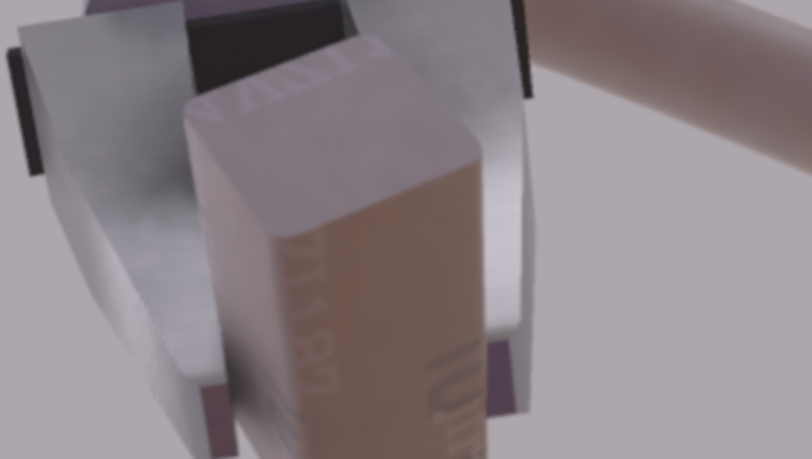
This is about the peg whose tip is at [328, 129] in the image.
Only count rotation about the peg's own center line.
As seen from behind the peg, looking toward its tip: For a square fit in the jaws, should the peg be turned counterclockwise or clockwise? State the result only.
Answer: counterclockwise
